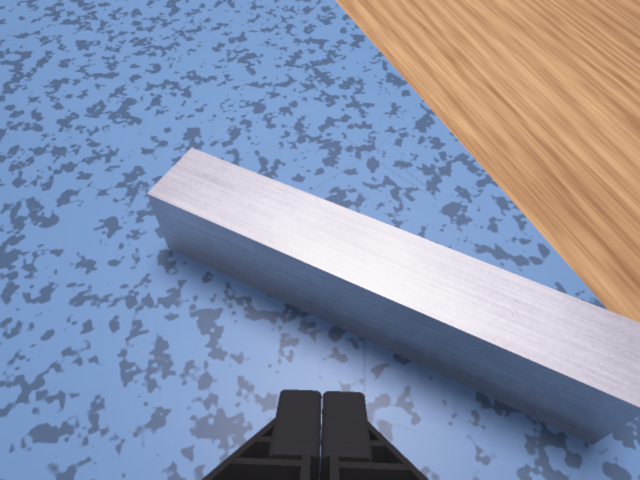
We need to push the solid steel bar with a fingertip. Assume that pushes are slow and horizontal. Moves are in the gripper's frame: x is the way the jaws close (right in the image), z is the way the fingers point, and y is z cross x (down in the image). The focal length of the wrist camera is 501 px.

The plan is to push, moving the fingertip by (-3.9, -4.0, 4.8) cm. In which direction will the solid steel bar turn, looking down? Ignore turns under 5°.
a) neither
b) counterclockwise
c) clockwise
c

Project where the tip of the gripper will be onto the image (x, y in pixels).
(205, 219)

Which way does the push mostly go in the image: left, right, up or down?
up

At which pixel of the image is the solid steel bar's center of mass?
(373, 282)

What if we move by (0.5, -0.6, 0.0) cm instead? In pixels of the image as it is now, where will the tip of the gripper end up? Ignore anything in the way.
(343, 402)
